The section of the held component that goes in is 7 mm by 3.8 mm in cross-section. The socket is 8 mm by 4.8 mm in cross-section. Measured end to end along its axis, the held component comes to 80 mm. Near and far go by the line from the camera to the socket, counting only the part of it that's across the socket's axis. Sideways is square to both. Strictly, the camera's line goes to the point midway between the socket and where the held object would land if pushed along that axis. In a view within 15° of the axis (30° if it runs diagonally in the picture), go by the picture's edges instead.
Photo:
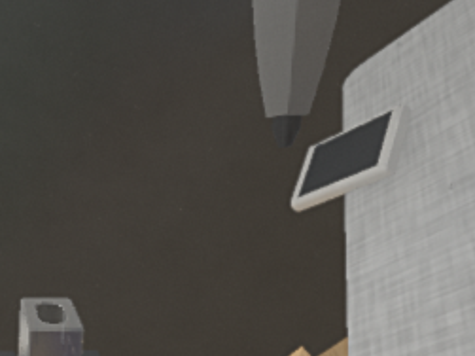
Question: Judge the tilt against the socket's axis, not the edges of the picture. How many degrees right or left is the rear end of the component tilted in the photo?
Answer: 5° left.
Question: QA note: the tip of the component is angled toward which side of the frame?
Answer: Right
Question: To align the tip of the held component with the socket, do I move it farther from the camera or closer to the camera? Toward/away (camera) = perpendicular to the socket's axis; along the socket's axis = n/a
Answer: Closer
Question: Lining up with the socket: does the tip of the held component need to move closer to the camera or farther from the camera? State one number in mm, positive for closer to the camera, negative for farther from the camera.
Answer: 45.1
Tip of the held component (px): [284, 147]
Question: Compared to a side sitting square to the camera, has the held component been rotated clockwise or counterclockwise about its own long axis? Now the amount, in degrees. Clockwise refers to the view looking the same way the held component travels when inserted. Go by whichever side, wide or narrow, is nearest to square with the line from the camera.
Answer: 27° counterclockwise
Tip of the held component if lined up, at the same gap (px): [58, 188]
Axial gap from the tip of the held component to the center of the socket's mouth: 22.2 mm
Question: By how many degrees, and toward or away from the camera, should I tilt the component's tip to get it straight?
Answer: 13 degrees, away from the camera.
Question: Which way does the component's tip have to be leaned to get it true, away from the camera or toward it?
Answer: Away
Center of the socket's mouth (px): [51, 312]
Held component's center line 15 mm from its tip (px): [290, 70]
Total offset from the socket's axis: 58.4 mm
